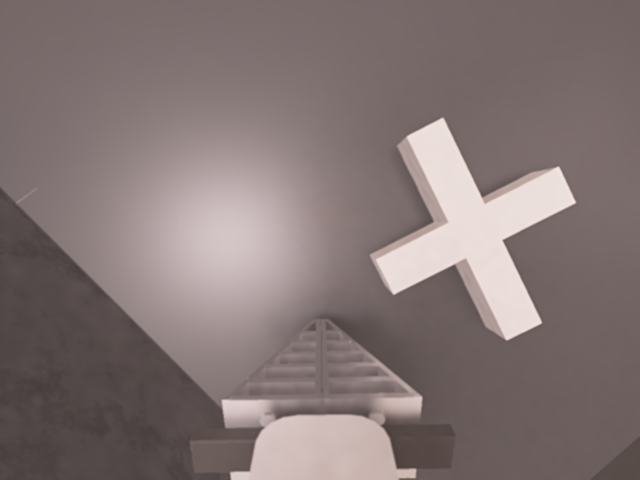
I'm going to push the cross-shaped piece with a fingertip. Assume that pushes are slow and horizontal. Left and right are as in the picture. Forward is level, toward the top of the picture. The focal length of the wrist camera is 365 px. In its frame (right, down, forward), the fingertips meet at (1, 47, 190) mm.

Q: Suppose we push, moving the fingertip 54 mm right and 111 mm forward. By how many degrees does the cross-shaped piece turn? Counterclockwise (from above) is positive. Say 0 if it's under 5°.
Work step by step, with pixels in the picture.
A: The push goes from (321, 330) to (429, 113).
In the picture, it goes mostly up.
The center of mass is at (466, 230).
The push's line passes left of the center of mass.
Pushing up, left of the center of mass, turns it clockwise.
Answer: -47

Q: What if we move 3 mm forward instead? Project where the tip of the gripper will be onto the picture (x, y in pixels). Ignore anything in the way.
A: (321, 325)
